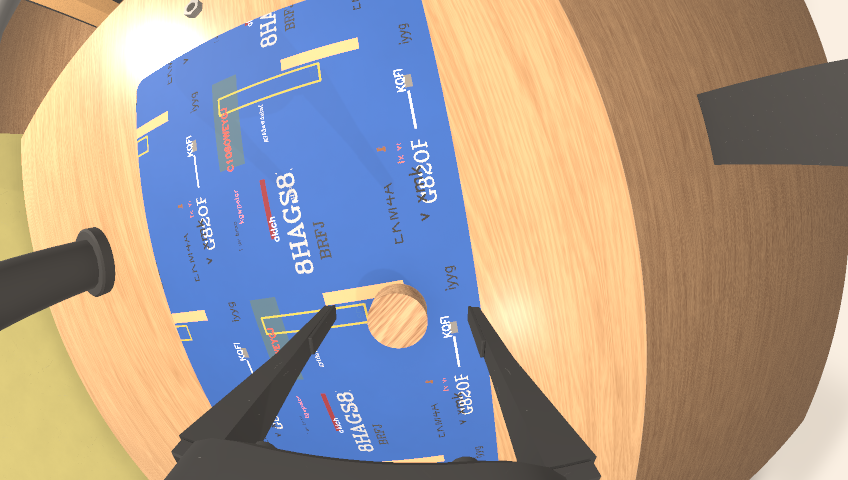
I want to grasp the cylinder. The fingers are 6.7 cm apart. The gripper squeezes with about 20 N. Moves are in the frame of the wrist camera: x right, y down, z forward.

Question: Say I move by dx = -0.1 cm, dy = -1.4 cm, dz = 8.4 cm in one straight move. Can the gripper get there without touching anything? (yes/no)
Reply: yes

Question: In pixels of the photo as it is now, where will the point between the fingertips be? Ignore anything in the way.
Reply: (407, 270)

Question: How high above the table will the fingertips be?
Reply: 2.0 cm
